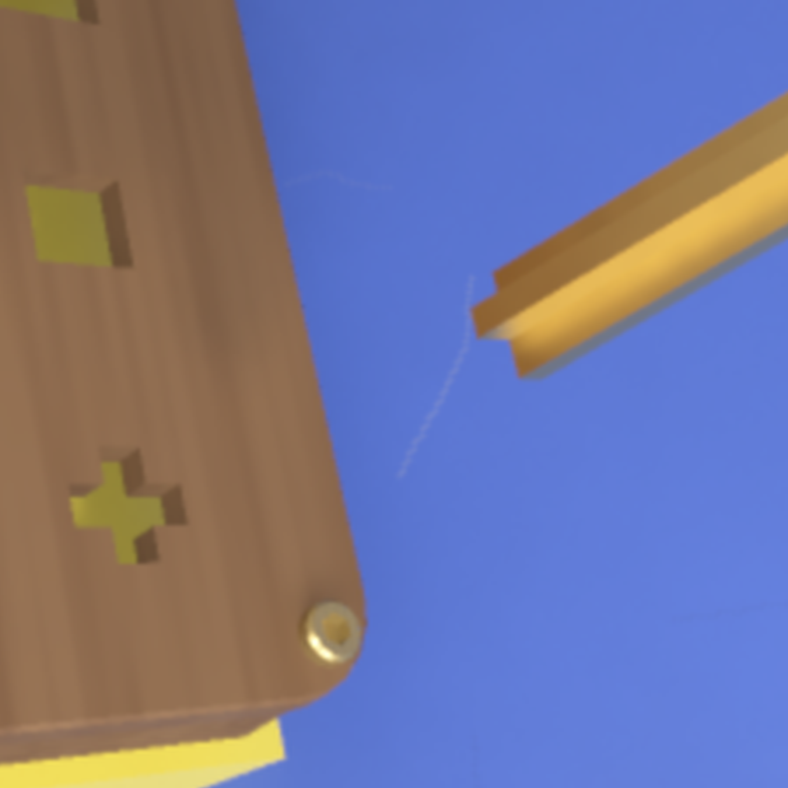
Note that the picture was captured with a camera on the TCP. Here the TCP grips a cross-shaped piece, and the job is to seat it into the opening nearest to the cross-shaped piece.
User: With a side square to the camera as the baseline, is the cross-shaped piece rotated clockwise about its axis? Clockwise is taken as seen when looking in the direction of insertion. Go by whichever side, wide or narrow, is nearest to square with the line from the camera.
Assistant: Yes
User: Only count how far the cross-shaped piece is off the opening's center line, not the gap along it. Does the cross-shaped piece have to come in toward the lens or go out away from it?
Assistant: in
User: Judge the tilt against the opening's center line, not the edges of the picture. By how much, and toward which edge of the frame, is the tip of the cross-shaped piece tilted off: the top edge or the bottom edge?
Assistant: 2° toward the top edge
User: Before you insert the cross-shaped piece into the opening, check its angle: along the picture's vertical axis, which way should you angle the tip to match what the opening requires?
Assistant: Down
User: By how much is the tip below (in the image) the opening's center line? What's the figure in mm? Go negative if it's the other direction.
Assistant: 5.5
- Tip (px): (512, 328)
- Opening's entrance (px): (129, 504)
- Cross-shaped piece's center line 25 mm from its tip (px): (745, 190)
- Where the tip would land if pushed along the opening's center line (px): (218, 523)
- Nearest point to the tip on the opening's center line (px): (425, 300)
